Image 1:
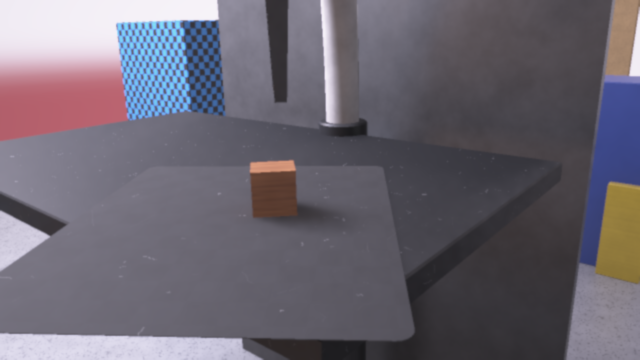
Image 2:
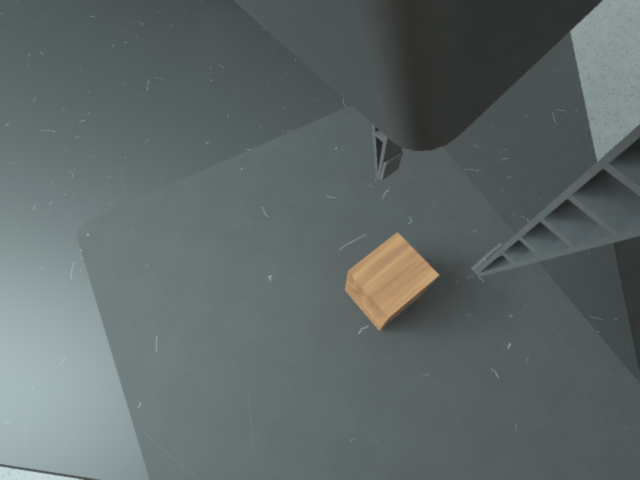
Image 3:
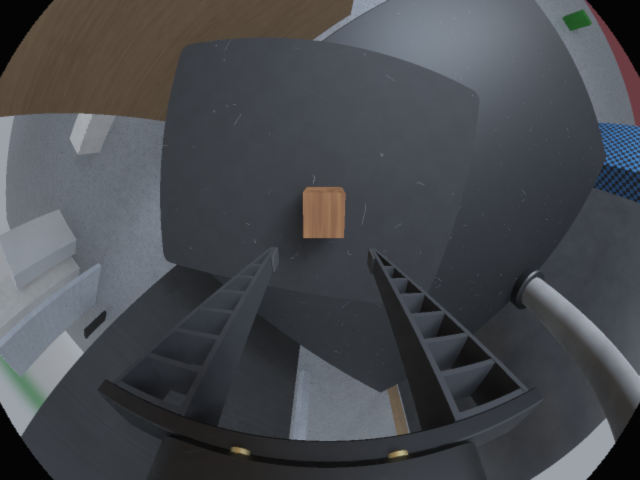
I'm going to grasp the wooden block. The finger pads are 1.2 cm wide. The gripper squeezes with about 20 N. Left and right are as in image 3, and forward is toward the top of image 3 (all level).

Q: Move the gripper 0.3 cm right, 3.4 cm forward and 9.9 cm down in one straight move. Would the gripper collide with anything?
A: No

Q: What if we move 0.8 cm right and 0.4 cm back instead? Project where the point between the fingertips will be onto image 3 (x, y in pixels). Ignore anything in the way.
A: [334, 261]

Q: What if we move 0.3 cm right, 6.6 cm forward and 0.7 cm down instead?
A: [328, 158]
